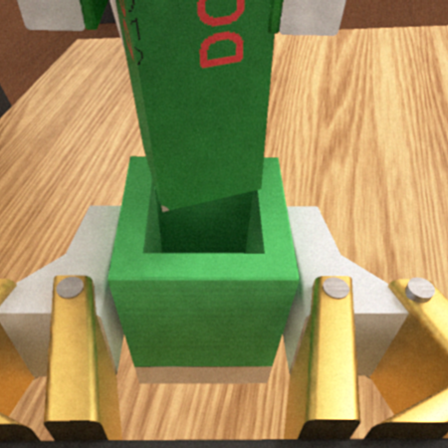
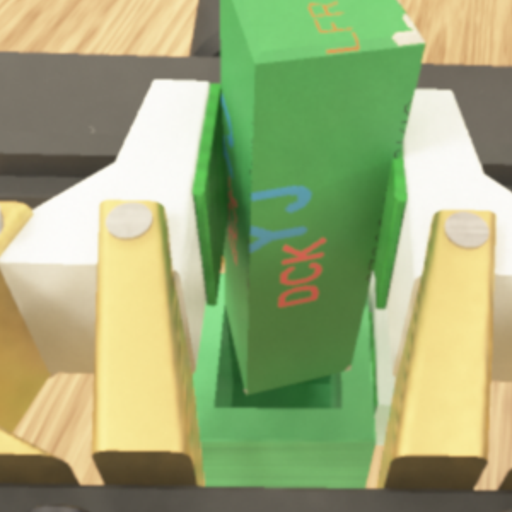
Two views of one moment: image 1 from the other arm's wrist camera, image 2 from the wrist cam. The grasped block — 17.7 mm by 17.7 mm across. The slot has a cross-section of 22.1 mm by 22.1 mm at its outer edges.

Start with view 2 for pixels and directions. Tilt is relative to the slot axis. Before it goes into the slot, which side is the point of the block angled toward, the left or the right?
It's angled toward the left.
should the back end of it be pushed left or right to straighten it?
left
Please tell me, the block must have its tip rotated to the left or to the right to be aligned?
To the right.
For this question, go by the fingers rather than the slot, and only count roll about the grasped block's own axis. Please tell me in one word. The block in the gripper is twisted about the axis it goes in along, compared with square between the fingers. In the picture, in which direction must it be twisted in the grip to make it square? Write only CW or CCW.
CW
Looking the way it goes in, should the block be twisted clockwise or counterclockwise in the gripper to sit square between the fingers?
It should be twisted clockwise in the gripper.
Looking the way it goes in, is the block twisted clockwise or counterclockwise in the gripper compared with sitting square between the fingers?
It's twisted counterclockwise in the gripper.
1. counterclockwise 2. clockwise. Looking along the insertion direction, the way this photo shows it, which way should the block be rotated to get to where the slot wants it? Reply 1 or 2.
2
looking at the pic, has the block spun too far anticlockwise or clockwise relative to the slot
anticlockwise
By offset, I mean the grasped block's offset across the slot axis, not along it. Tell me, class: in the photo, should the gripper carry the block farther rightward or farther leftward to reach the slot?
It should carry it farther leftward.
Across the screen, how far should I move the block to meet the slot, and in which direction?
0.9 mm to the left
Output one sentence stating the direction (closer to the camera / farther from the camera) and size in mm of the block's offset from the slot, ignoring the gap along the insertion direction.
The block is 2.1 mm closer to the camera.
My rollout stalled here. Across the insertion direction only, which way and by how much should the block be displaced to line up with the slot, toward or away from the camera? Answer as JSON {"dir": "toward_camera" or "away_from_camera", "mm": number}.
{"dir": "away_from_camera", "mm": 2.1}
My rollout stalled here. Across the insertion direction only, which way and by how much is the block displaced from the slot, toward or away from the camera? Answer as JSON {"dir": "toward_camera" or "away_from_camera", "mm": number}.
{"dir": "toward_camera", "mm": 2.1}
